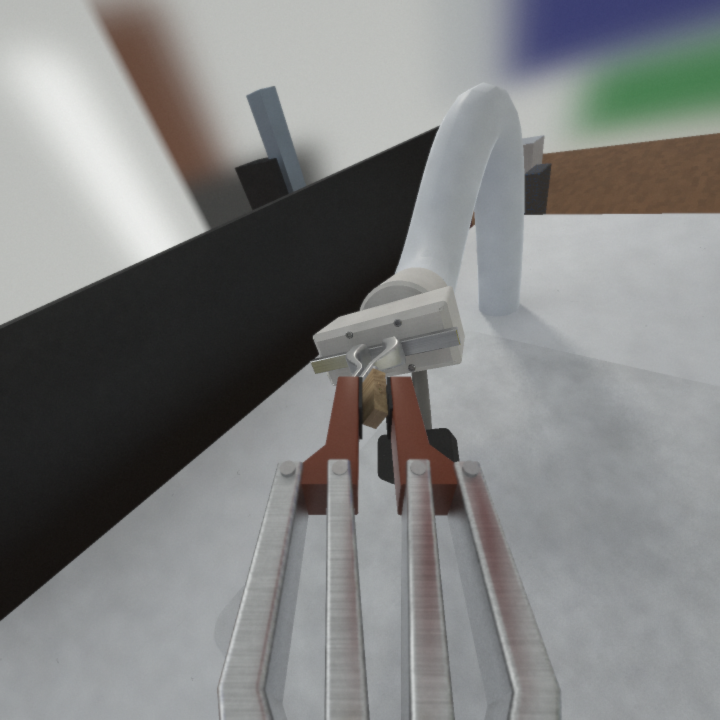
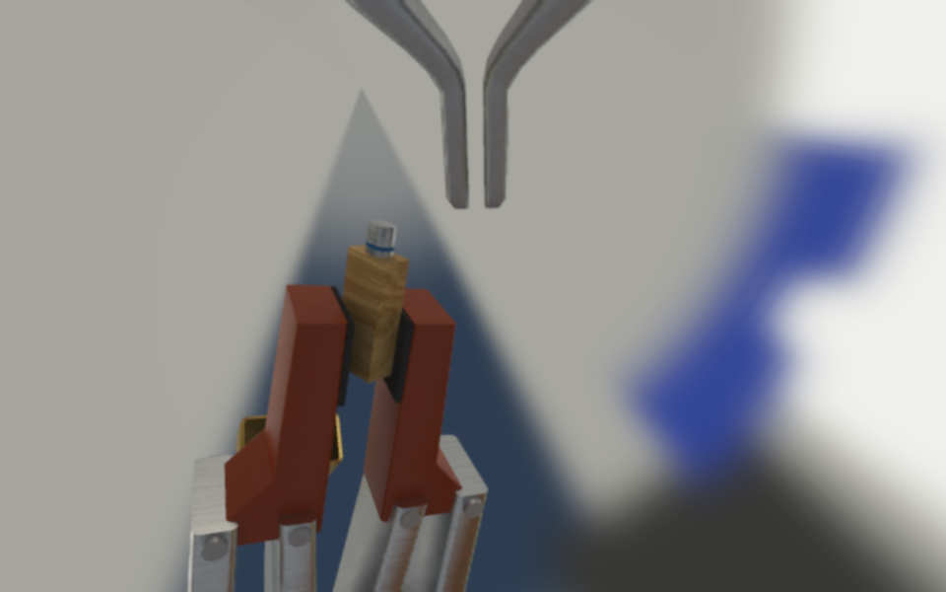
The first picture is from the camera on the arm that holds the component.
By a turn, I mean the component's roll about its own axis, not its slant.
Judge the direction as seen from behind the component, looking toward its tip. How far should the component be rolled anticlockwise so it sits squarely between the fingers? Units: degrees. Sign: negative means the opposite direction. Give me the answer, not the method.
28
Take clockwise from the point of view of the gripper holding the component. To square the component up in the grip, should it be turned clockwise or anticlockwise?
anticlockwise
